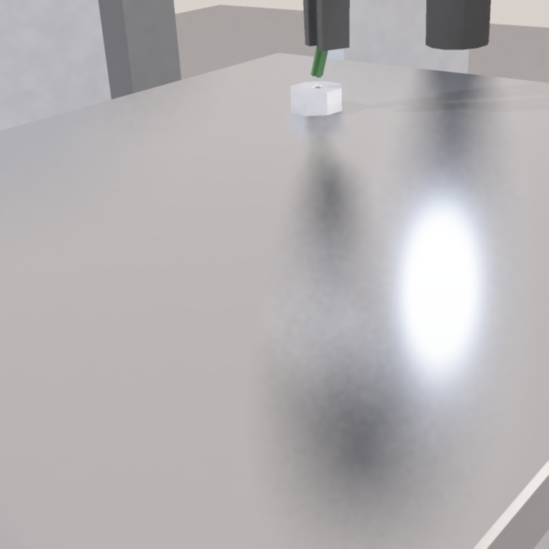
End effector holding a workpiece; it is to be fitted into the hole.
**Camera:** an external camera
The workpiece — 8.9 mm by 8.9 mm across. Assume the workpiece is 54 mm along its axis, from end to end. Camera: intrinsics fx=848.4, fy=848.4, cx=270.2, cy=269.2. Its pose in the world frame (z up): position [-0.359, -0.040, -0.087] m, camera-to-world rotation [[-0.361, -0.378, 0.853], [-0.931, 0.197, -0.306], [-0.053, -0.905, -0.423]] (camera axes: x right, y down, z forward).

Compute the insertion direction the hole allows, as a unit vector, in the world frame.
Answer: [0.00, 0.00, -1.00]

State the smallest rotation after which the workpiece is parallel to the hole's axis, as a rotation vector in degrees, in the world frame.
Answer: [-8, 14, 0]

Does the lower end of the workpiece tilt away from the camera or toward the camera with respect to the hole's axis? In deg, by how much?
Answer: away, 10 degrees

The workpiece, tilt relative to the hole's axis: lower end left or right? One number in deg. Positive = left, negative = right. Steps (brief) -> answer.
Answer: Lower end at (316,75)
10 mm back along its center line: (319,63)
If it were straight, that would be at (316,62)
The difference has a component of 2.9 px right
At about 1.29 px/mm, that's 2.9 / 1.29 = 2.2 mm
Its top leans asin(2.2 / 10) = 13° that way, so its lower end points left
Final answer: 13

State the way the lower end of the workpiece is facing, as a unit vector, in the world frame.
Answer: [0.24, 0.14, -0.96]

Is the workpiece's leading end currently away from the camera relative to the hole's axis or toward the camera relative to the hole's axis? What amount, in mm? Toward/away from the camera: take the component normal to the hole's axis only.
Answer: Unclear from this view: probably between 4.0 mm toward and 11.0 mm away. A closer look or another angle would help.

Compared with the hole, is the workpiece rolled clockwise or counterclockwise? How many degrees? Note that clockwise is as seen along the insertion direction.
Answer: Hard to tell from this view: probably between 23 degrees clockwise and 18 degrees counterclockwise. I'd look again from closer, or from another side.

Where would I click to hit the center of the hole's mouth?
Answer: (318,87)

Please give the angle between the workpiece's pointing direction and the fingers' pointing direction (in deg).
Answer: 16 degrees

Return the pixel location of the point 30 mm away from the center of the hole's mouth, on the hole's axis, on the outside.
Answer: (317,48)

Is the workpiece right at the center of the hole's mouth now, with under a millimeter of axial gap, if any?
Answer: no

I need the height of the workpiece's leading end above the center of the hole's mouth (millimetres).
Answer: 9.6 mm

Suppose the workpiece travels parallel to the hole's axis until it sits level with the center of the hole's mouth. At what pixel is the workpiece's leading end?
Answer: (317,87)
